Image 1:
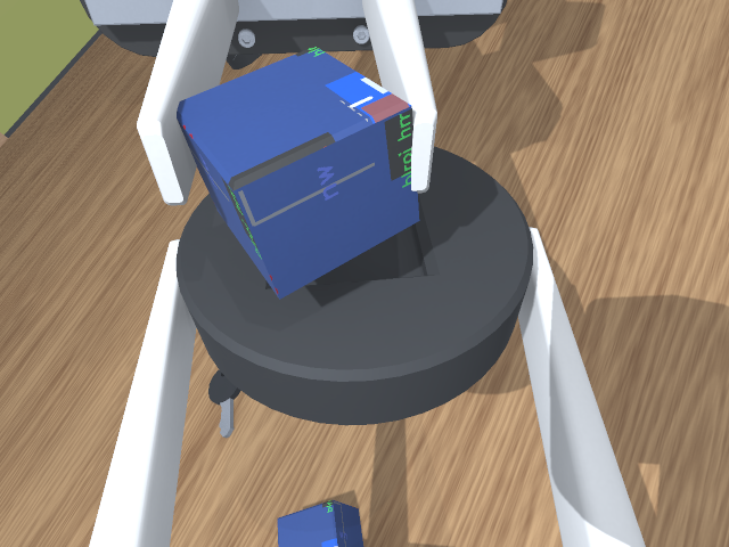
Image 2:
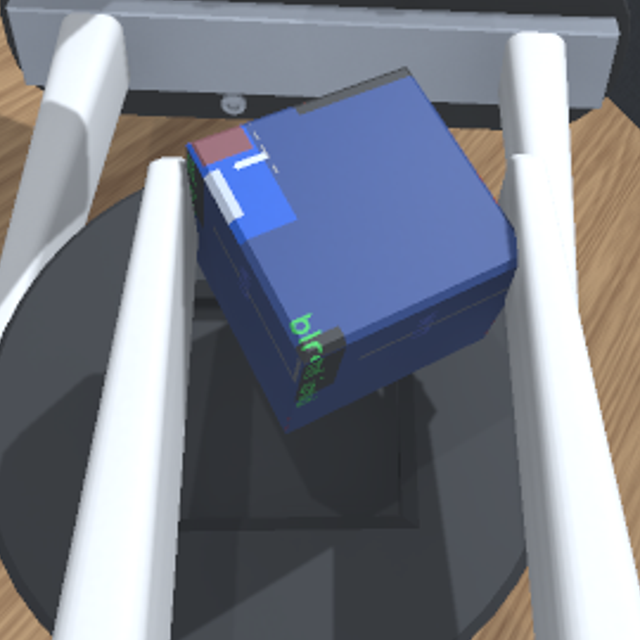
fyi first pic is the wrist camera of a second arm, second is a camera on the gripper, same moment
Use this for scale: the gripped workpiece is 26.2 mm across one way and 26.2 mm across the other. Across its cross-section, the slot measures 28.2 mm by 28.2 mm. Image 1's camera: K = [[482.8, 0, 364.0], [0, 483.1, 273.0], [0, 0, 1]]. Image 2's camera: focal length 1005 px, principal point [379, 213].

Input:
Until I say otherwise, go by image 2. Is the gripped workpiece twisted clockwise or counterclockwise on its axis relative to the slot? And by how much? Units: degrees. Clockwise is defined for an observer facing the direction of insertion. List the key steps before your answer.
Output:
Across its leading end, its midline runs from [239, 333] to [422, 253]
Matched to the slot, that would run from [229, 287] to [436, 296]
So it's rolled about 28° counterclockwise
Answer: 28° counterclockwise
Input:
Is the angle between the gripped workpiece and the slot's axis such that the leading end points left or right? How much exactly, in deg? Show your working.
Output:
Leading end at [334, 292]
20 mm back along its center line: [357, 208]
If it were straight, that would be at [336, 212]
The difference has a component of 21.6 px right
At about 9.83 px/mm, that's 21.6 / 9.83 = 2.2 mm
Its back end leans asin(2.2 / 20) = 6° that way, so its leading end points left
Answer: 6° left
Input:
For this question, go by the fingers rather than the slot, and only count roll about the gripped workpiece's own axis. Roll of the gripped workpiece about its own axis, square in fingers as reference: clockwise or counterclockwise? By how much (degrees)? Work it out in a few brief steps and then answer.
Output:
Across its leading end, its midline runs from [239, 333] to [422, 253]
Square in the fingers, that would run from [229, 287] to [436, 296]
So it's rolled about 28° counterclockwise
Answer: 28° counterclockwise
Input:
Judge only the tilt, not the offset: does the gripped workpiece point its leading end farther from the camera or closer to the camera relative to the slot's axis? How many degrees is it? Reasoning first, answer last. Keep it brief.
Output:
Leading end at [334, 292]
20 mm back along its center line: [357, 208]
If it were straight, that would be at [336, 212]
The difference has a component of 4.0 px farther from the camera
At about 8.65 px/mm, that's 4.0 / 8.65 = 0.5 mm
Its back end leans asin(0.5 / 20) = 1° that way, so its leading end points closer to the camera
Answer: 1° closer
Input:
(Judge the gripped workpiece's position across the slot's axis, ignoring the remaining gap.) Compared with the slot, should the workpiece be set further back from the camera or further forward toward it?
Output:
Further forward
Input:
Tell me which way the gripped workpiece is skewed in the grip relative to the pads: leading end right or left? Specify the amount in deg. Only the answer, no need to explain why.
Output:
8° left
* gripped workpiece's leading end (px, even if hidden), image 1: [314, 218]
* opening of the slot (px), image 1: [347, 225]
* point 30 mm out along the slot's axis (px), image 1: [338, 81]
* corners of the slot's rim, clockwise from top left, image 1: [281, 188], [406, 179], [428, 268], [276, 281]
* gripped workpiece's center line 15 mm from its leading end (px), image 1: [293, 145]
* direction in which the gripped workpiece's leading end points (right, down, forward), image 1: [0.13, 0.66, 0.74]
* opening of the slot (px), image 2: [285, 397]
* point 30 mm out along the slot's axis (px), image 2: [275, 300]
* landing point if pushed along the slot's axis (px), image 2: [333, 324]
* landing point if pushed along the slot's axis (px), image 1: [319, 260]
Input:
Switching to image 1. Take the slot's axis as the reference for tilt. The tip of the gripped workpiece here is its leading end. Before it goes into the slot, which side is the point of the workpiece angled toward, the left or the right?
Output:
It's angled toward the right.
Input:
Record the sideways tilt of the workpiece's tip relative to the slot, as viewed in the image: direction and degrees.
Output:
Right, 6°
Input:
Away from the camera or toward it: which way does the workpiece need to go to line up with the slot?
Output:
away
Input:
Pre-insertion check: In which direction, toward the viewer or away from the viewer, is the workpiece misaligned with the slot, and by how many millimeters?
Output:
Toward the viewer, 9.4 mm
